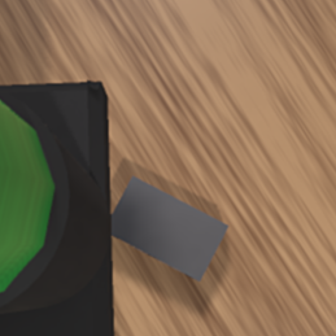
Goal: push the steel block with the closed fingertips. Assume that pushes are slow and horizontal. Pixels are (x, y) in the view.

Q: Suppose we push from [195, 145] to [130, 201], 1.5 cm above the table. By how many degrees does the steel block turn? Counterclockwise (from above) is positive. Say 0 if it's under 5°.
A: 27
